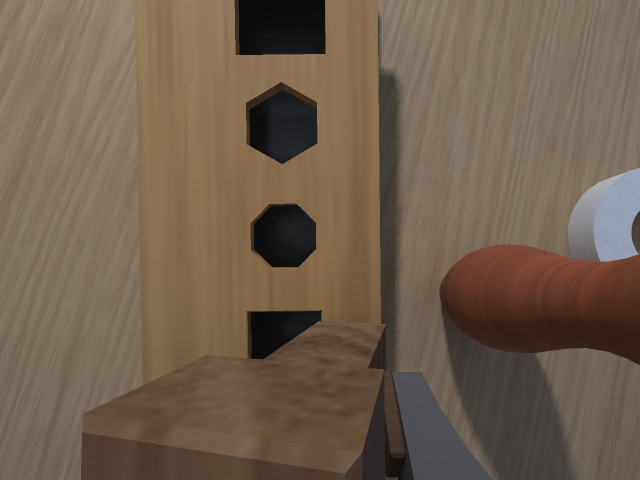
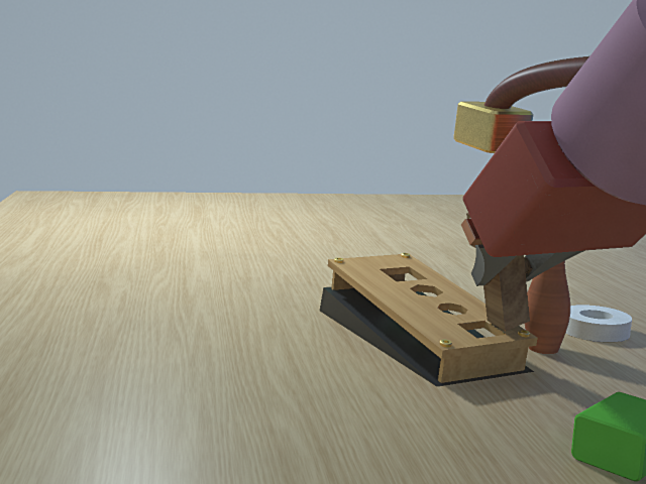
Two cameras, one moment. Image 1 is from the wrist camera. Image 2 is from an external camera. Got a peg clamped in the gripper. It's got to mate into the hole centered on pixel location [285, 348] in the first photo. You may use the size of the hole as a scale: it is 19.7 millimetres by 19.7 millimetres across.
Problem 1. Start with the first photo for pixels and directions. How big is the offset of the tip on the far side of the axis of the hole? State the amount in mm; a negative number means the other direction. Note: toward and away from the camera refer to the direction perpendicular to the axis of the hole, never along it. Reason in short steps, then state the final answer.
The first photo: tip at (352, 356), hole at (285, 348)
The second photo: tip at (508, 320), hole at (481, 329)
Let g be the gap along the axis, d the offset away from the first photo's camera, and s the offset to the right in the first photo
s ≈ 17.5 mm
In the first photo it looks -2.8 mm out along the axis: 0.31 g + 0.91 d - 0.26 s = -2.8
In the second photo it looks 7.3 mm out along the axis: 0.92 g - 0.31 d + 0.23 s = 7.3
Solving: g = 3.8 mm, d = 0.6 mm
Final answer: 0.6
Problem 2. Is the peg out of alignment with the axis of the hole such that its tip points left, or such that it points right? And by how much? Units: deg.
right, 15°
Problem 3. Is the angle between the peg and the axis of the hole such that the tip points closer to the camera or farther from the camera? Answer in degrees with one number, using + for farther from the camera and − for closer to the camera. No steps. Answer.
3
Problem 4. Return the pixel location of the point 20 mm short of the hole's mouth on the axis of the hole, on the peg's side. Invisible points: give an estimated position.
(276, 378)
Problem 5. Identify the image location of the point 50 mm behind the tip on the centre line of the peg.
(283, 466)
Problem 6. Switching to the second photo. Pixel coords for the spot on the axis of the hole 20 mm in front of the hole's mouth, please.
(486, 296)
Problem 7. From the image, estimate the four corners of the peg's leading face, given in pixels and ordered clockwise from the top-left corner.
(487, 320), (511, 311), (530, 321), (505, 331)
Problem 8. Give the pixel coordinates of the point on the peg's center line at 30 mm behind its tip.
(503, 273)
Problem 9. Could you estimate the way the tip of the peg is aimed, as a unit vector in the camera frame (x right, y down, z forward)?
[0.17, 0.92, 0.36]
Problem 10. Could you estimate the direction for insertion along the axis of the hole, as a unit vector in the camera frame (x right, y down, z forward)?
[-0.09, 0.95, 0.31]
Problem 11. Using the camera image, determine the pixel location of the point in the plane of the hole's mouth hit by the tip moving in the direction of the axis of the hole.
(507, 326)
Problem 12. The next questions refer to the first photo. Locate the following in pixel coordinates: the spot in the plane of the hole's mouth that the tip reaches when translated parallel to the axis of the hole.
(350, 351)
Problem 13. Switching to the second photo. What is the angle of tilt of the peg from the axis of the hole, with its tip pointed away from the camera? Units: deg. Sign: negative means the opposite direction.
7
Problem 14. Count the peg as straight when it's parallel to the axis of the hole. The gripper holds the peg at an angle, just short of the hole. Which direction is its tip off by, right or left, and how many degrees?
Right, 14 degrees
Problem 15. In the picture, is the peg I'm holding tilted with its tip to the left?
No
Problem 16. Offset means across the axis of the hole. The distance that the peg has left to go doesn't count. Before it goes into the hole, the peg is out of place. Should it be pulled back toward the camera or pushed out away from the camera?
Pulled back
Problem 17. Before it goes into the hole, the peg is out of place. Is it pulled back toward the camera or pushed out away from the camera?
Pushed out
